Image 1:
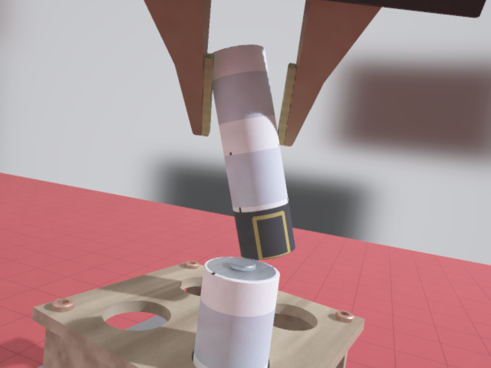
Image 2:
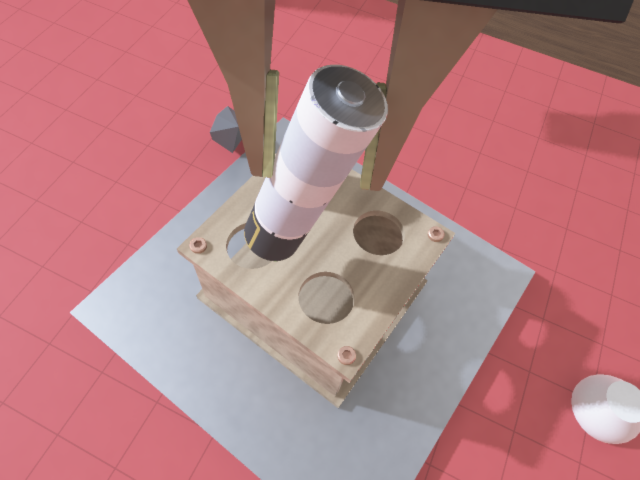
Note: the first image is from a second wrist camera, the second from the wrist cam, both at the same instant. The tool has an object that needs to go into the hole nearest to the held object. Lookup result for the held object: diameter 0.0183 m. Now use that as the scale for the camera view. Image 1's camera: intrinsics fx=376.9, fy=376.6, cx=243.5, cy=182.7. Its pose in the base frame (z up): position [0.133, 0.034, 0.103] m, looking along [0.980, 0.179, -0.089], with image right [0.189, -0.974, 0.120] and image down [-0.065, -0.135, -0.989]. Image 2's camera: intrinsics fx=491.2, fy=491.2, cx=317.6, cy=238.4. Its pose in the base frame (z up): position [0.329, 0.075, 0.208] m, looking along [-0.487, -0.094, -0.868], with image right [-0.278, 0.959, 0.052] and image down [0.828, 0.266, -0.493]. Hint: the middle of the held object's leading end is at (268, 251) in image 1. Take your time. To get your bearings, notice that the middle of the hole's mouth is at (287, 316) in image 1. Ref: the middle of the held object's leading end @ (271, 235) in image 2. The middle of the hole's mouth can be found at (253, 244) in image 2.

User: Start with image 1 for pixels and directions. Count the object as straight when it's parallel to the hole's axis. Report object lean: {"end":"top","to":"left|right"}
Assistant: {"end":"top","to":"left"}
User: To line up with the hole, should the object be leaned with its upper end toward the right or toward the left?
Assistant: Its upper end should be leaned toward the right.
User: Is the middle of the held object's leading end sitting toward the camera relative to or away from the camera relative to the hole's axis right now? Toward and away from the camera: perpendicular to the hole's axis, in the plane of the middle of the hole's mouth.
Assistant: Away
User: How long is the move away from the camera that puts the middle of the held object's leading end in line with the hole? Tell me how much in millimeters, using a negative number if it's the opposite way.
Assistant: -4.9
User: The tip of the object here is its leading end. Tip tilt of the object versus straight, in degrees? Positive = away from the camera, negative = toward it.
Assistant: +2.6°
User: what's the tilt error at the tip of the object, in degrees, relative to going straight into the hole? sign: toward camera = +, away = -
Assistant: -2.6°
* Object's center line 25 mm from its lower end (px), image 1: (256, 177)
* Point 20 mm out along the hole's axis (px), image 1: (295, 255)
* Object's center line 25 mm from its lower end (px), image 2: (294, 195)
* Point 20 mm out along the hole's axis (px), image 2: (249, 214)
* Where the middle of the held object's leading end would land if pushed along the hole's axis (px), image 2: (273, 262)
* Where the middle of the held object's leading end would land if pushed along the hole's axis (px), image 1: (261, 305)
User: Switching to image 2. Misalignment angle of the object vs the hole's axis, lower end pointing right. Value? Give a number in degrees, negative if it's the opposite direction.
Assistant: -16.0
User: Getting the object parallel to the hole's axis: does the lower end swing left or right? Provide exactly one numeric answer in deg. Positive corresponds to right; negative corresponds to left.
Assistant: 16.0
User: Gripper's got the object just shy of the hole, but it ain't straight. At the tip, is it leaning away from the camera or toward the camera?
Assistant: Away
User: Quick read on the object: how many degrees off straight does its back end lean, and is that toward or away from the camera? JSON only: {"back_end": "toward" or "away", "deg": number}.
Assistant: {"back_end": "toward", "deg": 3.5}
